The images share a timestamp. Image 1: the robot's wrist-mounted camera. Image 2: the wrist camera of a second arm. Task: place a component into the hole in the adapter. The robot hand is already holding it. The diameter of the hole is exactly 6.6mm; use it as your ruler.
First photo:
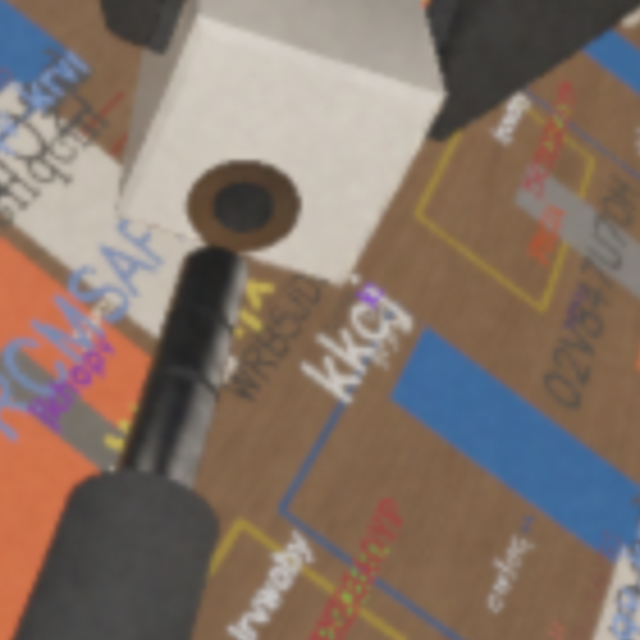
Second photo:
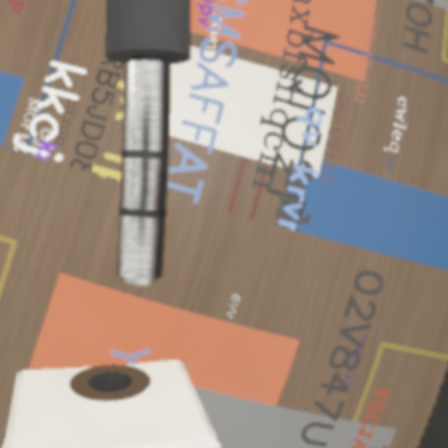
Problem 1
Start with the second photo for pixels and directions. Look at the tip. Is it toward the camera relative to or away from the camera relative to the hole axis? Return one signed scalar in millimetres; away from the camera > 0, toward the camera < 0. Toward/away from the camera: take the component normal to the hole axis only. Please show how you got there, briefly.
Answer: The second photo: tip at (139, 281), hole at (110, 382)
The first photo: tip at (216, 265), hole at (243, 207)
Let g be the gap along the axis, d the offset away from the second photo's camera, and s the offset to the right in the second photo
s ≈ 4.5 mm
In the second photo it looks 13.3 mm out along the axis: 0.88 g + 0.47 d - 0.01 s = 13.3
In the first photo it looks 5.4 mm out along the axis: 0.58 g + 0.74 d - 0.34 s = 5.4
Solving: g = 17.5 mm, d = -4.3 mm
Answer: -4.3

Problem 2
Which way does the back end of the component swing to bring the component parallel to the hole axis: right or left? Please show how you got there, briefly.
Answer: Tip at (139, 281)
30 mm back along its center line: (148, 57)
If it were straight, that would be at (127, 55)
The difference has a component of 21.0 px right
At about 7.54 px/mm, that's 21.0 / 7.54 = 2.8 mm
Its back end leans asin(2.8 / 30) = 5° that way, so its tip points left
Answer: Left

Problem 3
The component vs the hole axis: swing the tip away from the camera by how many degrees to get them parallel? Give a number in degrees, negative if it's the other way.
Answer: +6
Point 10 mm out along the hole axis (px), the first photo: (240, 266)
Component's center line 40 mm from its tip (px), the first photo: (106, 626)
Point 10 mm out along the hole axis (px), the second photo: (107, 322)
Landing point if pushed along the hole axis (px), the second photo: (141, 394)
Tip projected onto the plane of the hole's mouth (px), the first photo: (223, 160)

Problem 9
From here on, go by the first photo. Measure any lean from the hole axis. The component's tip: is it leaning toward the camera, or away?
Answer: toward

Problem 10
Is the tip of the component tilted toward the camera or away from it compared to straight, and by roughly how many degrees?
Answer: Toward the camera, 3°
